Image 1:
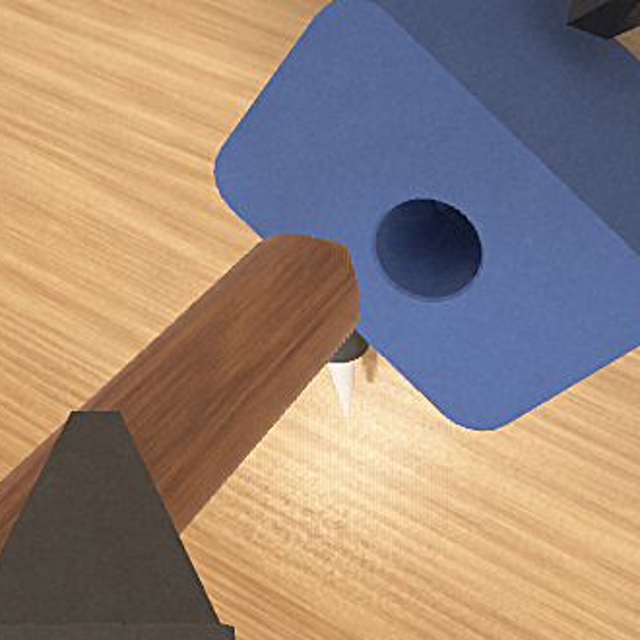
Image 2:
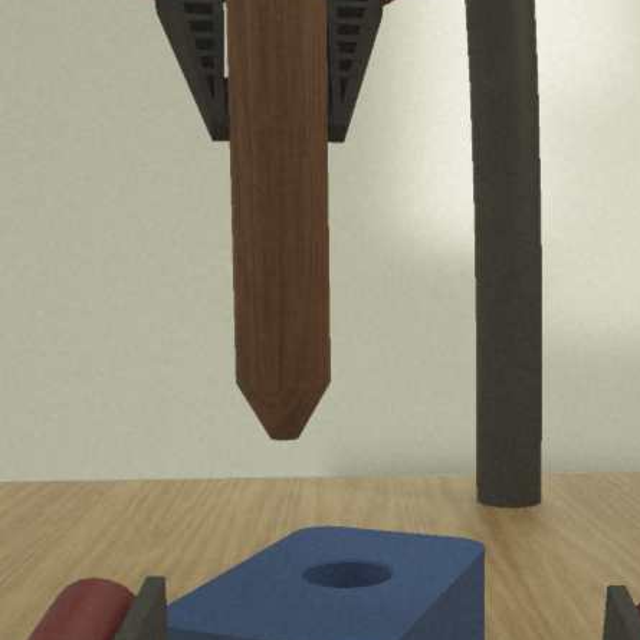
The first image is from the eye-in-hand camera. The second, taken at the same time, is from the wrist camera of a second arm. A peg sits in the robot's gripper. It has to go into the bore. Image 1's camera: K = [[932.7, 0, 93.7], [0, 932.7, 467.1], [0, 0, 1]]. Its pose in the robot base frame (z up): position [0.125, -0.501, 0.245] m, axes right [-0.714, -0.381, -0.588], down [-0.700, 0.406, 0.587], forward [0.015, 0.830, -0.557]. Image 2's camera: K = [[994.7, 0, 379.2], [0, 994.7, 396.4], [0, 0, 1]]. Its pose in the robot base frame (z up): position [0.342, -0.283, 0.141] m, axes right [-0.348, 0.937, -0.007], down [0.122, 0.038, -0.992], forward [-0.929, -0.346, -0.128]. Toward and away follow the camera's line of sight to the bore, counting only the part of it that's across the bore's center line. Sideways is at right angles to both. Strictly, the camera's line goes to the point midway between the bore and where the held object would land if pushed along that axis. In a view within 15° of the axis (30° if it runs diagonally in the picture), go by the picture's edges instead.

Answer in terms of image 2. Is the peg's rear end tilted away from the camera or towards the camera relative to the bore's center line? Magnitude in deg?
0°
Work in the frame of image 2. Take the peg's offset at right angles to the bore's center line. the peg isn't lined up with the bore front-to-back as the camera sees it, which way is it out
forward, toward the camera
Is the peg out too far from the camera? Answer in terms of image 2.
No
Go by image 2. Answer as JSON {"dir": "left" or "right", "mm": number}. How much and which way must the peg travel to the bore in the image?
{"dir": "right", "mm": 15.2}
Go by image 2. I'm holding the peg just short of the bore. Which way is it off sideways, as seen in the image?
Left.
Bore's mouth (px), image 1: (425, 251)
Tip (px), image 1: (334, 258)
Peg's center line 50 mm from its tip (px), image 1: (191, 406)
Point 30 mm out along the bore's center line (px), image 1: (366, 320)
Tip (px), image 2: (284, 438)
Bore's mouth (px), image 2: (346, 572)
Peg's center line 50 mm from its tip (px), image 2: (280, 233)
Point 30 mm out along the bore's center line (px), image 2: (345, 459)
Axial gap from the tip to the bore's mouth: 37.2 mm
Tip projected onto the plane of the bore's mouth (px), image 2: (287, 583)
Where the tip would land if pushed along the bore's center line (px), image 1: (413, 175)
